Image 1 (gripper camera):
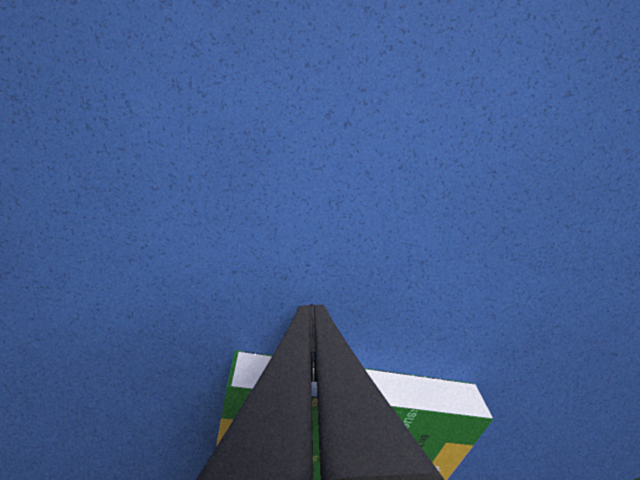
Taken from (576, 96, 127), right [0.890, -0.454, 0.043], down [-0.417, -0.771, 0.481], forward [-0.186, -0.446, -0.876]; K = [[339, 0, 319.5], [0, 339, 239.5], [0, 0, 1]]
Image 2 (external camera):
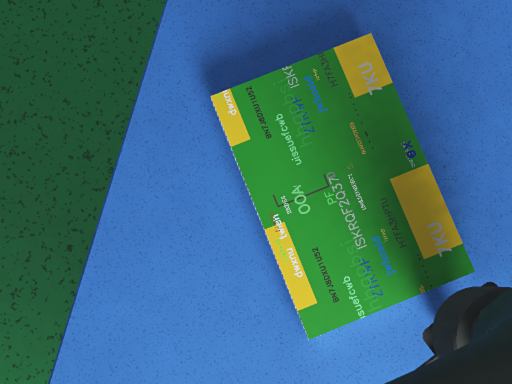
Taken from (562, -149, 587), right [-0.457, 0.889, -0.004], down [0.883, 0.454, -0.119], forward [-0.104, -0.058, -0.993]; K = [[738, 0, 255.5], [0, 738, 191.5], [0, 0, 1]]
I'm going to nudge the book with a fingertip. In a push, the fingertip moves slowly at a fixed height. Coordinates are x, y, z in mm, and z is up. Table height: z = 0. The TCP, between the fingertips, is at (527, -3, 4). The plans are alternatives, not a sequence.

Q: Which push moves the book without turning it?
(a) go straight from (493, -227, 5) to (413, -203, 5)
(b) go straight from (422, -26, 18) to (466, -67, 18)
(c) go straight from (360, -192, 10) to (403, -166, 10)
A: (c)

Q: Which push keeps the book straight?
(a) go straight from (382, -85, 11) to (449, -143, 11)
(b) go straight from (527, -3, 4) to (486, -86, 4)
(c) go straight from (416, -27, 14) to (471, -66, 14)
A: (b)
